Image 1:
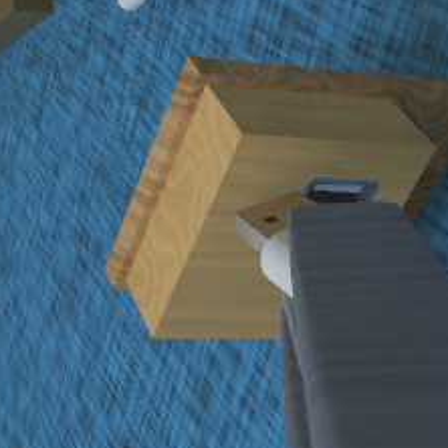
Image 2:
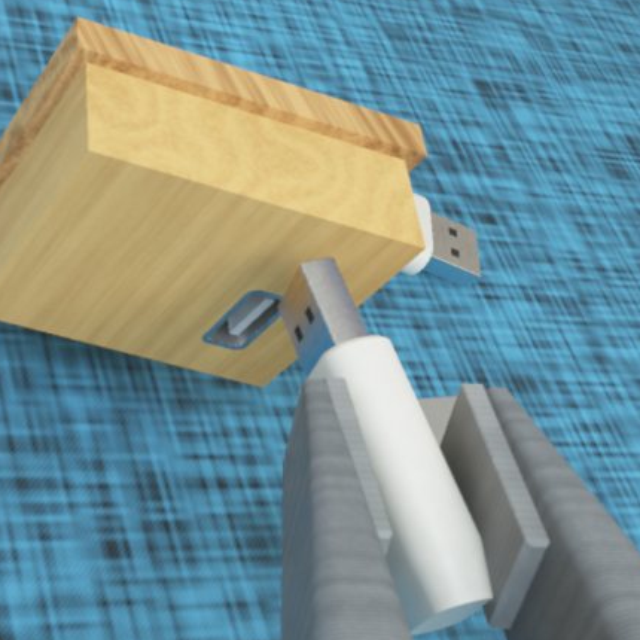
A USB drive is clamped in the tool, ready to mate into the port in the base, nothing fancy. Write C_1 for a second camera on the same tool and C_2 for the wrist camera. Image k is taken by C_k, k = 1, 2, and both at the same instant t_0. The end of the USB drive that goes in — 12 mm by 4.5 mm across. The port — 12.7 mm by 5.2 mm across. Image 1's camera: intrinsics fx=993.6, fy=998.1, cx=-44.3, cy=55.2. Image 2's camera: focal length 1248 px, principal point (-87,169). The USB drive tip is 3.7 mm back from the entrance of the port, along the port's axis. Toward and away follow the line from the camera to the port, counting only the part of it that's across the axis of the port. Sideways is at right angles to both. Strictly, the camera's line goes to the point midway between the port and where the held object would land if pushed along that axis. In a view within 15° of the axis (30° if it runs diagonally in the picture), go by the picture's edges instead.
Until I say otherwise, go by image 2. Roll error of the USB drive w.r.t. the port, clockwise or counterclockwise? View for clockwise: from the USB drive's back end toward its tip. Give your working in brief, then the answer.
Across its tip, its midline runs from (287,284) to (320,277)
Matched to the port, that would run from (289,281) to (318,280)
So it's rolled about 20° counterclockwise
Answer: Counterclockwise
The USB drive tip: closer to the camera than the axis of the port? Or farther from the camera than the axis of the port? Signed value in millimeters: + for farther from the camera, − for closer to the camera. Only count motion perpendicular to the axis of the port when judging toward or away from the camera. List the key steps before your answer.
Image 2: tip at (304,281), port at (246,320)
Image 1: tip at (266,212), port at (338,195)
Let g be the gap along the axis, d the offset away from image 2's camera, and s the offset to the right in image 2
s ≈ 8.0 mm
In image 2 it looks -4.3 mm out along the axis: 0.84 g + 0.54 d - 0.01 s = -4.3
In image 1 it looks -11.0 mm across the axis (right is positive): 0.97 d + 0.26 s = -11.0
Solving: g = 3.6 mm, d = -13.5 mm
Answer: -13.5
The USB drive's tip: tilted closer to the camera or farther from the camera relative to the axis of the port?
Closer
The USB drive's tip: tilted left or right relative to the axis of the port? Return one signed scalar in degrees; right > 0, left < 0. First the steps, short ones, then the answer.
Tip at (304,281)
30 mm back along its center line: (402,509)
If it were straight, that would be at (340,502)
The difference has a component of 63.5 px right
At about 9.35 px/mm, that's 63.5 / 9.35 = 6.8 mm
Its back end leans asin(6.8 / 30) = 13° that way, so its tip points left
Answer: -13
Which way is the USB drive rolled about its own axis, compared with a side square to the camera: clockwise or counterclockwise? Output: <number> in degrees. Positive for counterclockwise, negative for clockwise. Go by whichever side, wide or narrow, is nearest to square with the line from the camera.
-24
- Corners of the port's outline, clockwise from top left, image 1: (312,182), (375,185), (362,208), (301,205)
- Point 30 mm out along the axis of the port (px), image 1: (440,325)
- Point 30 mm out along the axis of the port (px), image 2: (272,526)
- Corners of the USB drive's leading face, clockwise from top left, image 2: (299,261), (333,255), (308,299), (276,305)
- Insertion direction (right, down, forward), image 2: [0.07, -0.77, 0.64]
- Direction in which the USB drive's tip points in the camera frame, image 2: [-0.21, -0.82, 0.53]
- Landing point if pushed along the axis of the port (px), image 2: (300,257)
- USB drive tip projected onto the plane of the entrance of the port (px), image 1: (257,198)
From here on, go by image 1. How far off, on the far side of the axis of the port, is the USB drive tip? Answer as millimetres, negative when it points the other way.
-10.8
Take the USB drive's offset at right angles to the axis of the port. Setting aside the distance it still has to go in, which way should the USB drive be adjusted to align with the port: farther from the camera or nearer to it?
Farther
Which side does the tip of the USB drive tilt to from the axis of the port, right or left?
Left
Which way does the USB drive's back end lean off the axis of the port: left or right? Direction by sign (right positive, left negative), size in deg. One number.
14
